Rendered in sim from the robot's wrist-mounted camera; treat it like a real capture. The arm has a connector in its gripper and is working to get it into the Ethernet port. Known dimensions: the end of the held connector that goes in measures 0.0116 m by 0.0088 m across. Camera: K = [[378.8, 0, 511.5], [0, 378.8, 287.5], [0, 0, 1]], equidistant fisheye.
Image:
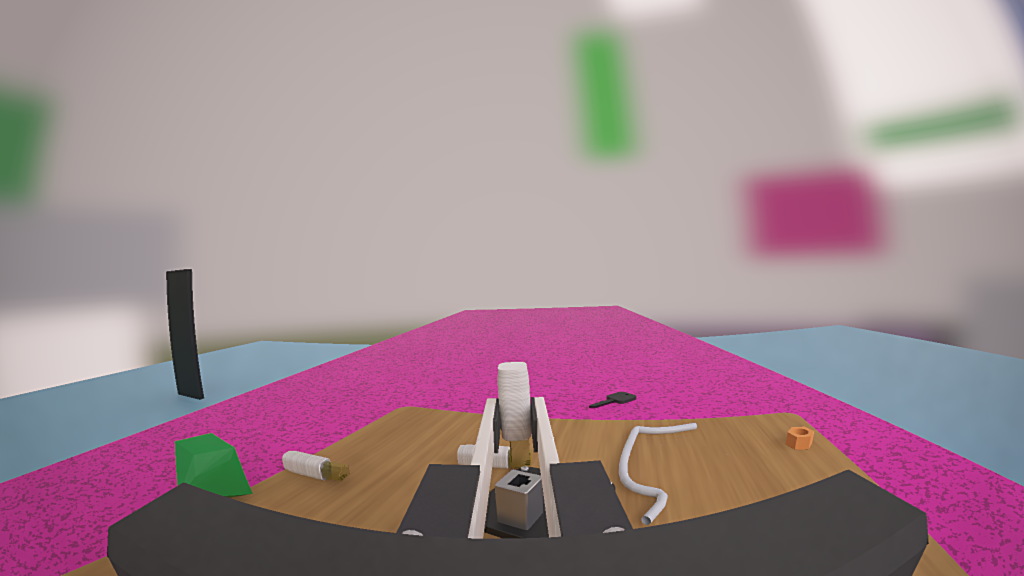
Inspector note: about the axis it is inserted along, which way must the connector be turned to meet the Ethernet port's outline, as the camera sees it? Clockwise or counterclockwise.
clockwise
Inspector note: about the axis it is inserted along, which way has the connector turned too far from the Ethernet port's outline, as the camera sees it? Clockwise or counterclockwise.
counterclockwise
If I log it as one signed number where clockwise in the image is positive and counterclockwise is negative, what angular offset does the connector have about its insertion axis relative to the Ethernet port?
-29°
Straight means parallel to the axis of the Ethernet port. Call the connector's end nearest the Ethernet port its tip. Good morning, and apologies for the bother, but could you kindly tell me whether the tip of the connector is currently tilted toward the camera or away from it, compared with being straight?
Away
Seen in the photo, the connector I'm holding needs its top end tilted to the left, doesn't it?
No
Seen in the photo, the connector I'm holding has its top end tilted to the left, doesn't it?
Yes
